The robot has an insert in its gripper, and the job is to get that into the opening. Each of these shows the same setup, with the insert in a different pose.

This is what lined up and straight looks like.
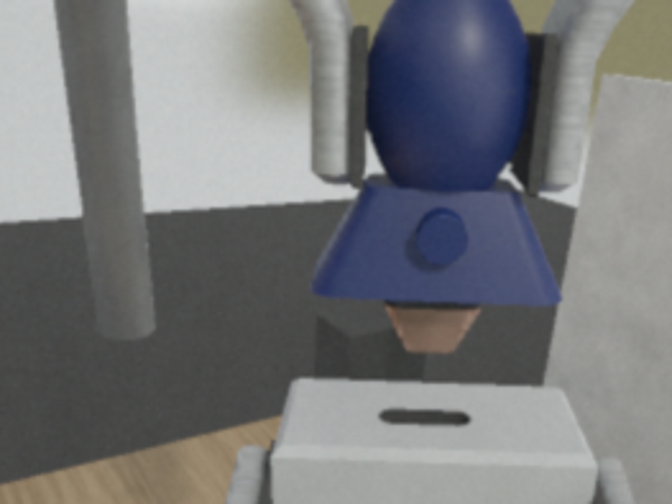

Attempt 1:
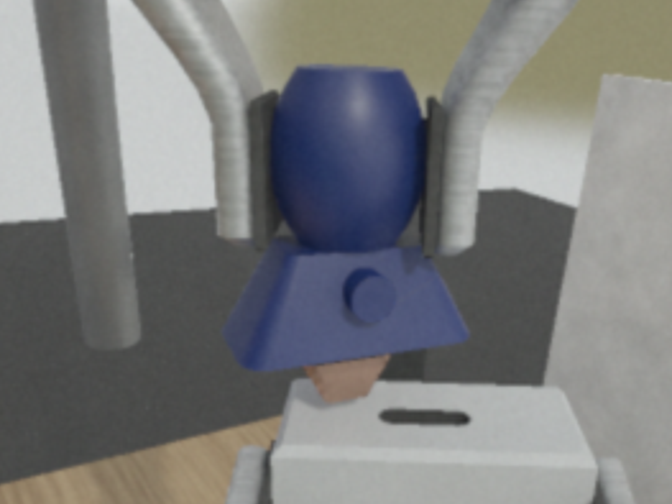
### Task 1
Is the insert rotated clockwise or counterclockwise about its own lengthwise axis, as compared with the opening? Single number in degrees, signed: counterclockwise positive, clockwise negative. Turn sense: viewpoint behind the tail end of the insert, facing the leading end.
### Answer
+24

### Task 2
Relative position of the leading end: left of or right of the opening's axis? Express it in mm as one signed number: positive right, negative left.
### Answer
-14.2

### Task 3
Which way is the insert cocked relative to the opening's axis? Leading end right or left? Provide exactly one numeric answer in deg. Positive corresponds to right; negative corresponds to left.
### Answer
0

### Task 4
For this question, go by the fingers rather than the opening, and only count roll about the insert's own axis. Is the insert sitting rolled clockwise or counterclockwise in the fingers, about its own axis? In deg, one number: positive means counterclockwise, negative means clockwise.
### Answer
+24

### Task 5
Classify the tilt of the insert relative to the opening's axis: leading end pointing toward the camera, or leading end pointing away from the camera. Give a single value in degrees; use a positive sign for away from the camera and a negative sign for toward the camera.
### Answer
0

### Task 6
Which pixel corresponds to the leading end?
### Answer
(346, 396)

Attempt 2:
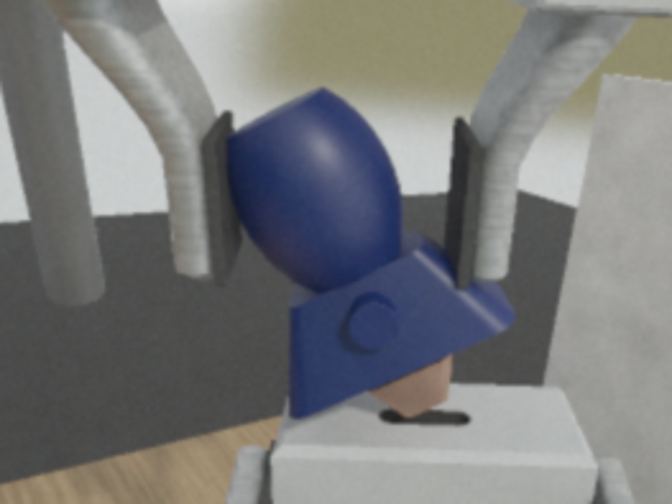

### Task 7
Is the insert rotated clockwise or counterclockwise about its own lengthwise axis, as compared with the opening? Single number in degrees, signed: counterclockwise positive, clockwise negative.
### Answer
+3

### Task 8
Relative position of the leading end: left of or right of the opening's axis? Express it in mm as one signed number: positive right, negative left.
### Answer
+0.1

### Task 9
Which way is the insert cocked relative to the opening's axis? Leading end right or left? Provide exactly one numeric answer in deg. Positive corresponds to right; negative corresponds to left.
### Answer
+27

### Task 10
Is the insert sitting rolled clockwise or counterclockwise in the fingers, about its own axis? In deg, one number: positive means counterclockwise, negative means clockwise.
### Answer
0

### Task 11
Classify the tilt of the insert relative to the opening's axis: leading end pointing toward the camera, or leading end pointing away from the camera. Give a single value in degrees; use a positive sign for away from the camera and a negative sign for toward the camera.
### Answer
+5

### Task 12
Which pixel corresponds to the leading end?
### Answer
(426, 406)

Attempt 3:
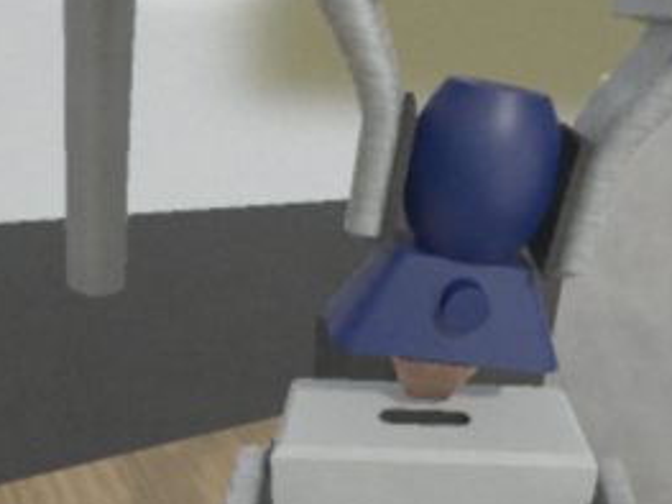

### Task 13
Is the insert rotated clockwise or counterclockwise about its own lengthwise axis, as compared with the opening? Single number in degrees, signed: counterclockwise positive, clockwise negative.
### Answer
+7

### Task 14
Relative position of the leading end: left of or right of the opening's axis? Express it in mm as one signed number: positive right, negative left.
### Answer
+0.1

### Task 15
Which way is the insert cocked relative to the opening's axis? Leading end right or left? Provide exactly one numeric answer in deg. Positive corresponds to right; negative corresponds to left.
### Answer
-8

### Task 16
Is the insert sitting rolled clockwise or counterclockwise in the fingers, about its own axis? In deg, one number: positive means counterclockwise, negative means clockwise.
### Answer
+7

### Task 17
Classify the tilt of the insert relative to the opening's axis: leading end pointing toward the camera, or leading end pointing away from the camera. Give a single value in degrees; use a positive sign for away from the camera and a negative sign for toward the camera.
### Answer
+1

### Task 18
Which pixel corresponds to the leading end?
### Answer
(426, 396)

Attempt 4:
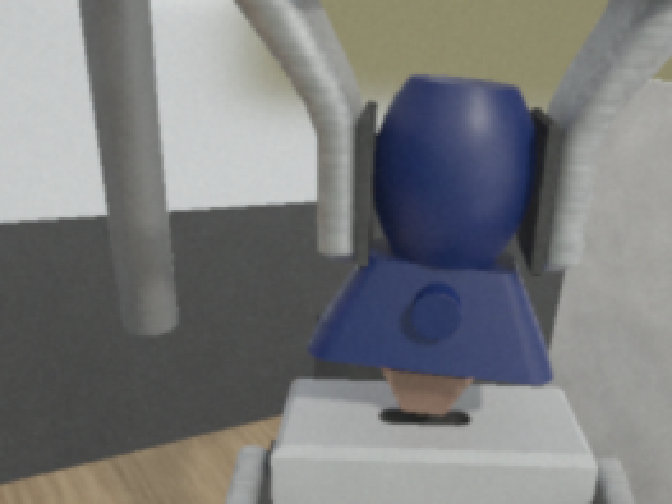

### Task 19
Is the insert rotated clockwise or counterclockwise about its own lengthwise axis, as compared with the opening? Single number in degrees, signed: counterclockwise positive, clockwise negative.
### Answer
-5

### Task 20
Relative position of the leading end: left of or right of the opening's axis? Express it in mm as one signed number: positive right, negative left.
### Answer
-0.4

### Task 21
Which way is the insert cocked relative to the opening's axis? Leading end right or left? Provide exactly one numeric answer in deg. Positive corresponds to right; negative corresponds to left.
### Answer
-3

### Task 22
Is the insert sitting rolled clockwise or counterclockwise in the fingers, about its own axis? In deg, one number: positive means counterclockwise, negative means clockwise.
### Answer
-3

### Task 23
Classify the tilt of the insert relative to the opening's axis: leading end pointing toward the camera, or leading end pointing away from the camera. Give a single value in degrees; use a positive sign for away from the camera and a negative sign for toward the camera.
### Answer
+1

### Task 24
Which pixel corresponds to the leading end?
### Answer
(423, 409)

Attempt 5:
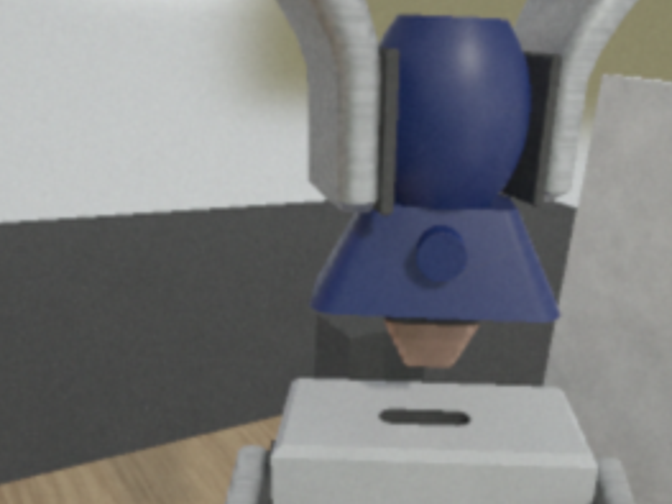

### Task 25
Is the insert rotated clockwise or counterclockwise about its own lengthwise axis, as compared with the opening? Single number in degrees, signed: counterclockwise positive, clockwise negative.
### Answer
0

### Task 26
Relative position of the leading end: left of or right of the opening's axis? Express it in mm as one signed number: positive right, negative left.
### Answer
0.0

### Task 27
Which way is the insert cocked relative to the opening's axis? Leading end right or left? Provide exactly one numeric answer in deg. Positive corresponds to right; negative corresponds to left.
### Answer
0

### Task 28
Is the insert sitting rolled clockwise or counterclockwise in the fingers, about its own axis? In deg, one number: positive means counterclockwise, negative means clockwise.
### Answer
-23

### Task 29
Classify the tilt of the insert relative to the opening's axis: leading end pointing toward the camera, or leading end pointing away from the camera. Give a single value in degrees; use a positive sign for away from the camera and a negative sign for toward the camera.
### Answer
0

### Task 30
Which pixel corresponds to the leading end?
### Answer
(428, 363)

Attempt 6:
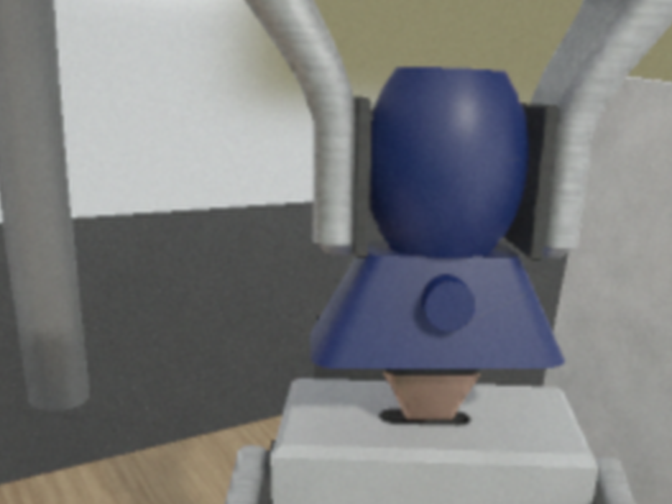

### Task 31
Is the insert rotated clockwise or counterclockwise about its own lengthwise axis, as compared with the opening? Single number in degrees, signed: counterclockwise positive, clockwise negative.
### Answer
+6

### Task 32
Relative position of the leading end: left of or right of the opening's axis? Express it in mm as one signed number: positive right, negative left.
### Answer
+0.8

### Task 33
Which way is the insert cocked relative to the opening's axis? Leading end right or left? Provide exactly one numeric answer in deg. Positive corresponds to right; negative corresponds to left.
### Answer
0

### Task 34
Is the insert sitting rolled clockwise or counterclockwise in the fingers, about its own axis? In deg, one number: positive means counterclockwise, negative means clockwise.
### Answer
0

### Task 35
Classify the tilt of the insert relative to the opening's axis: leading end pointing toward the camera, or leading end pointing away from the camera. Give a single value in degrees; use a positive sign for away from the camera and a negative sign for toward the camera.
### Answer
-5

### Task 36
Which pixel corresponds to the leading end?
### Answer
(429, 415)

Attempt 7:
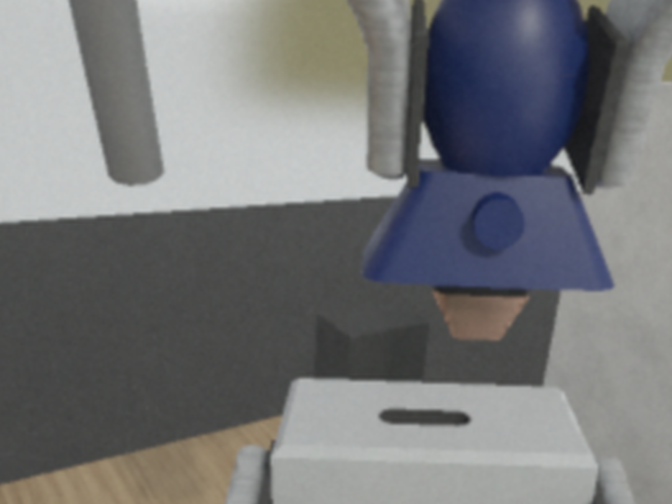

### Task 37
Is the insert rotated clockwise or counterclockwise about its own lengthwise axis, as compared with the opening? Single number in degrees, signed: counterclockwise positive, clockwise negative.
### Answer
0

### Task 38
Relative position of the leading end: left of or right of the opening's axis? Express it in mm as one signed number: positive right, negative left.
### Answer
+7.8

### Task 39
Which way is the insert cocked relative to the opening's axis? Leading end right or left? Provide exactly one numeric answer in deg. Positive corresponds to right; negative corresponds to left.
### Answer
0

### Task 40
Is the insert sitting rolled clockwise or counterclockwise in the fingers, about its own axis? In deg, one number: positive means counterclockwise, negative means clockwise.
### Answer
0

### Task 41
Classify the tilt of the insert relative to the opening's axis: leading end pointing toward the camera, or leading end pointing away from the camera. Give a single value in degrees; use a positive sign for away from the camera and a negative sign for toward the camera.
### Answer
0

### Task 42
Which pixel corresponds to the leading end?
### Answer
(476, 336)
